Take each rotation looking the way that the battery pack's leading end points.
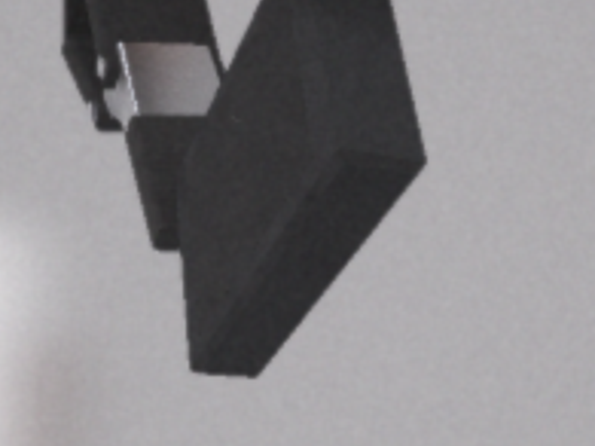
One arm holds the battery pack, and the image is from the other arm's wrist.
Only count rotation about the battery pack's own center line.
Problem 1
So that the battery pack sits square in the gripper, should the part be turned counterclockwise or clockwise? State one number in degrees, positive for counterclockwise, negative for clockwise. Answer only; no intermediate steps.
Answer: -3.0

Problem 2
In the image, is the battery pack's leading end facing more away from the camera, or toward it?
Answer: toward

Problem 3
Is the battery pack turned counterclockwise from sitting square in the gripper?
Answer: yes
